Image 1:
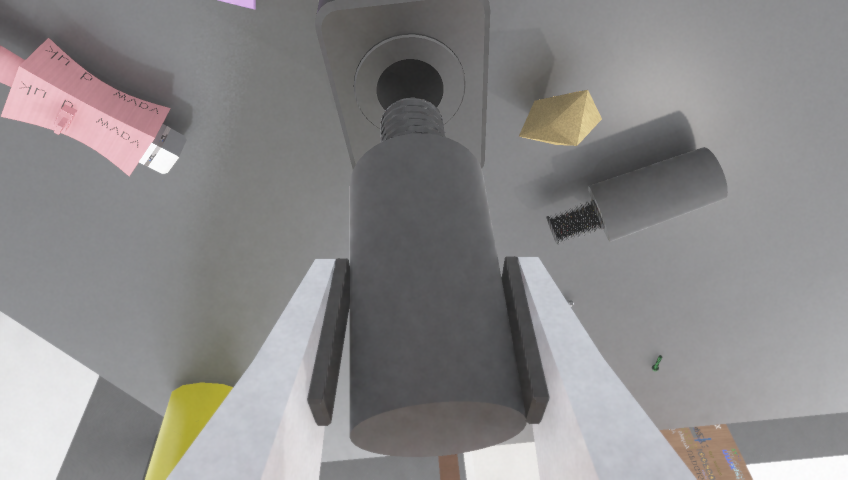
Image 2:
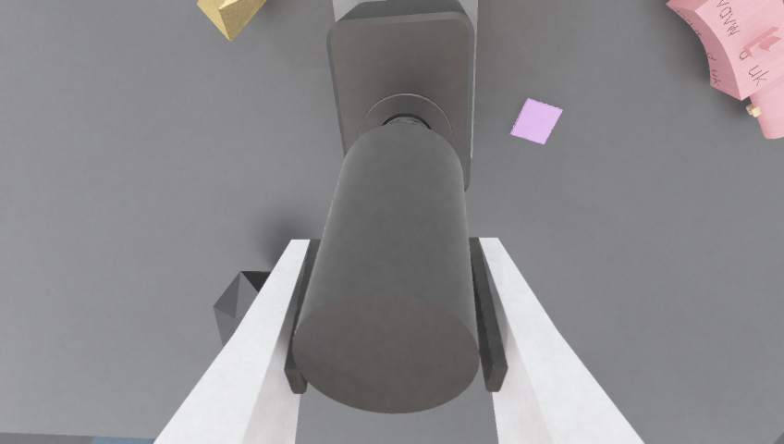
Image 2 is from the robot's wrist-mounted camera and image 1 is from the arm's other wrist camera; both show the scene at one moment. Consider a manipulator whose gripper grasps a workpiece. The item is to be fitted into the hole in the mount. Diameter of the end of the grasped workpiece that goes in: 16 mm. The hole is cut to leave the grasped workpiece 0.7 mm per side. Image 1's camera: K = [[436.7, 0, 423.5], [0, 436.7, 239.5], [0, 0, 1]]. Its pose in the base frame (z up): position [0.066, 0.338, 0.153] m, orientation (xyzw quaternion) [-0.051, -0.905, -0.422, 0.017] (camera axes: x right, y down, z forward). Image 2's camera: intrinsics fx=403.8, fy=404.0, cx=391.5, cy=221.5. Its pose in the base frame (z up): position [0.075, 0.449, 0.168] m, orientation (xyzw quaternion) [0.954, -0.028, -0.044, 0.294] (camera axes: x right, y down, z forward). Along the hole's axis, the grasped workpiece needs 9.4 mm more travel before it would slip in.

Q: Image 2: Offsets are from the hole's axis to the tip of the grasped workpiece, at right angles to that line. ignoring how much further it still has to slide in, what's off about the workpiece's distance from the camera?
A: it's too close

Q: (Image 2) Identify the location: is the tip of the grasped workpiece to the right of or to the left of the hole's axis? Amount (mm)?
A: 0 mm
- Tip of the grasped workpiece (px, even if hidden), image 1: (411, 124)
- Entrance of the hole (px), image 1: (410, 91)
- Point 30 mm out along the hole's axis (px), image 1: (417, 167)
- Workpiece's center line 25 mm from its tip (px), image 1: (417, 193)
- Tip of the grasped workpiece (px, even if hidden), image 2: (405, 142)
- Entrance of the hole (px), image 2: (405, 140)
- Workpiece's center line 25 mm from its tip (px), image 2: (401, 184)
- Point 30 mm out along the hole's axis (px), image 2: (400, 188)
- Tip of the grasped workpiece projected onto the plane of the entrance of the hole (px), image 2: (406, 130)
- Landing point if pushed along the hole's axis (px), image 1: (409, 102)
